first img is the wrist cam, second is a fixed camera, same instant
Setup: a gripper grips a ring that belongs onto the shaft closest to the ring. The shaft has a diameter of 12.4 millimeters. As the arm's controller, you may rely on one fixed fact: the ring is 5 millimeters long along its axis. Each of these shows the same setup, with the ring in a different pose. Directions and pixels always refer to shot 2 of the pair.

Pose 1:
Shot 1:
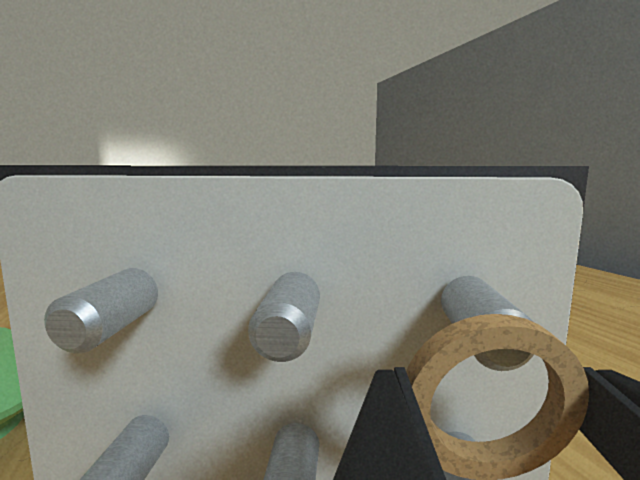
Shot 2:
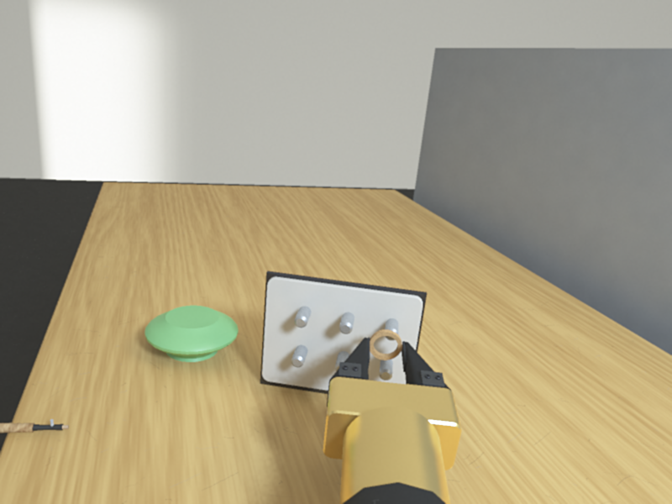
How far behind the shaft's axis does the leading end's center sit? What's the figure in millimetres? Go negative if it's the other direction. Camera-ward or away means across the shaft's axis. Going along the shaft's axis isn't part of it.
6.9

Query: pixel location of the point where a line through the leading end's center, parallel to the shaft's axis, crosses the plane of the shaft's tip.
(385, 342)

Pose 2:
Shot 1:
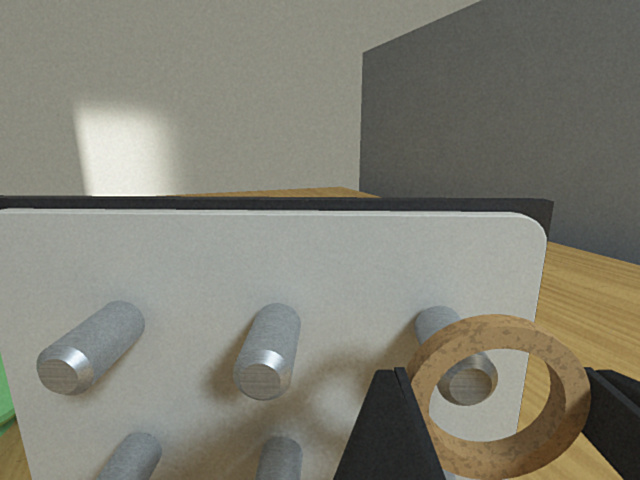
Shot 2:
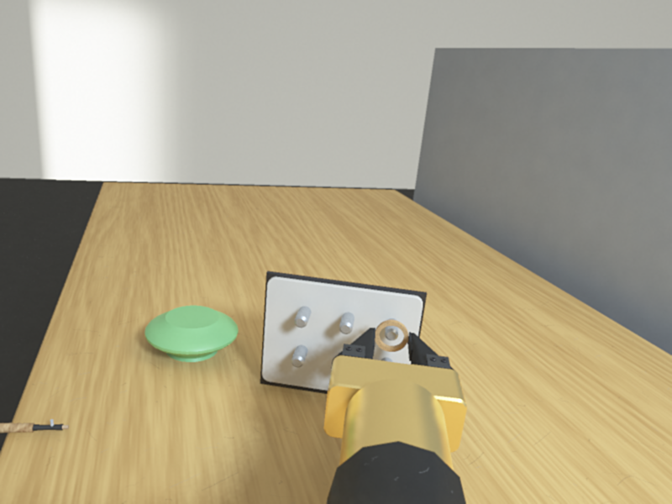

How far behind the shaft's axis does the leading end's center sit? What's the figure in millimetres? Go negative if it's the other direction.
-4.6

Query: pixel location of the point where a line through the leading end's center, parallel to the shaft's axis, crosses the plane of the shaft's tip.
(391, 331)

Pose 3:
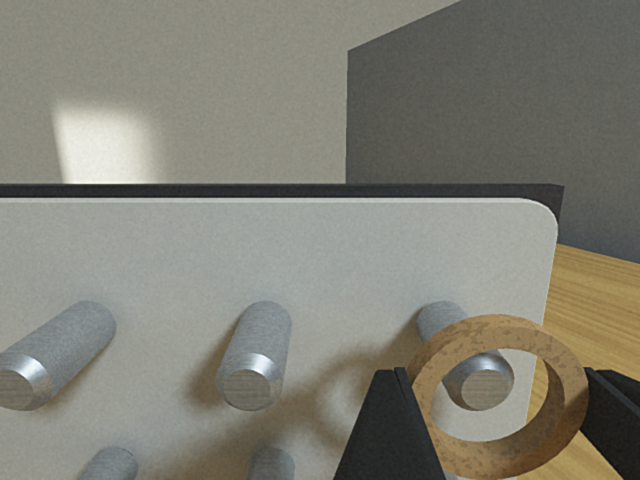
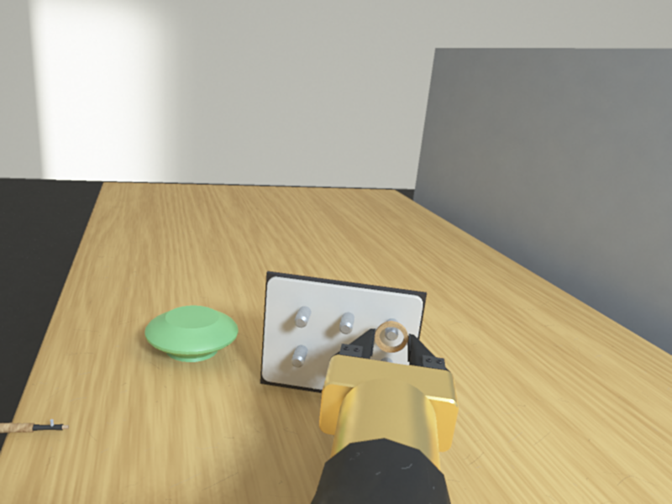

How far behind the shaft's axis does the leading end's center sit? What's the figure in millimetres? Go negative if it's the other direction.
0.0

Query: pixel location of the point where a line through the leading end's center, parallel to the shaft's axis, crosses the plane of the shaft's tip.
(391, 335)

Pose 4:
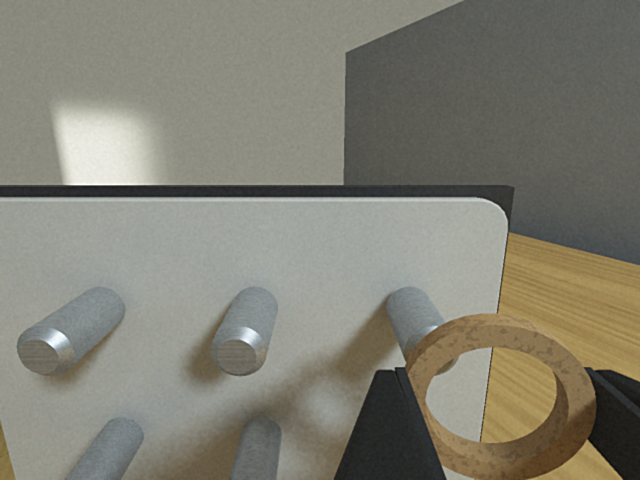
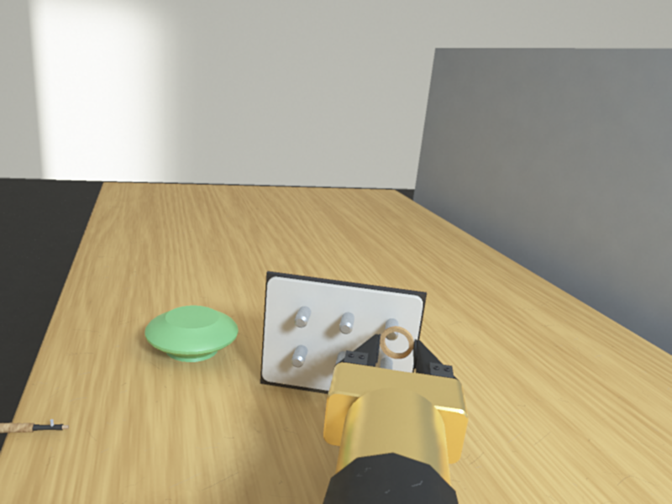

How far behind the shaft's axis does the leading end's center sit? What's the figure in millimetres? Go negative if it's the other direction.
-1.4

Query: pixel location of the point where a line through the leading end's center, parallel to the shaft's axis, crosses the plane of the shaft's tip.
(397, 334)
